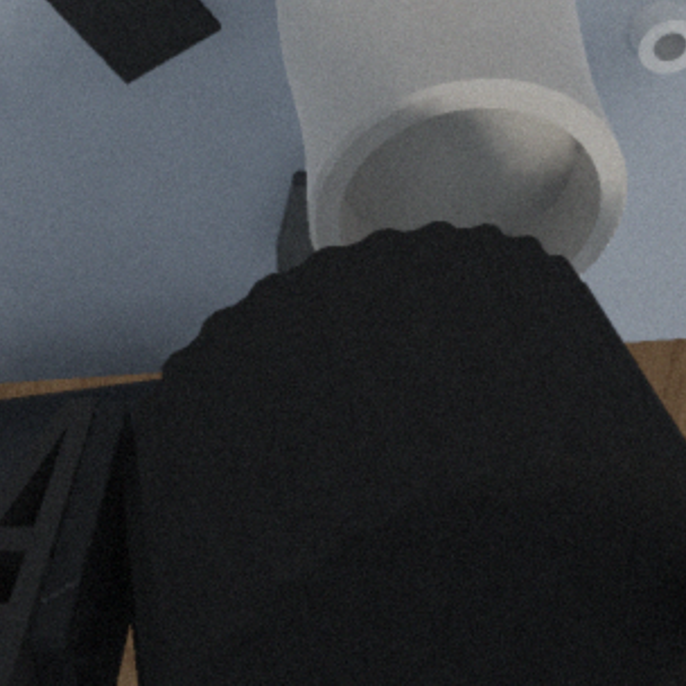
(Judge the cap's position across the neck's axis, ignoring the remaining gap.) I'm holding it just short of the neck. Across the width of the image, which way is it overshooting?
To the left.
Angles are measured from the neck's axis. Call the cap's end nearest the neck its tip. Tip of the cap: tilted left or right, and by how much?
Left by 13°
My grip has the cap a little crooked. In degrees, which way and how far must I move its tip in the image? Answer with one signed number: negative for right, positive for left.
-13°
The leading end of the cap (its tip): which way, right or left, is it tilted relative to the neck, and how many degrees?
Left, 13°
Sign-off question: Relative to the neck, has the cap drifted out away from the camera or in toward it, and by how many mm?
In toward the camera, 4.4 mm
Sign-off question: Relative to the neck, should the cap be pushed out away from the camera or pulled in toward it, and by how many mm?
Out away from the camera, 4.4 mm
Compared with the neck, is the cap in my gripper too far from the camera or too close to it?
It's too close to the camera.
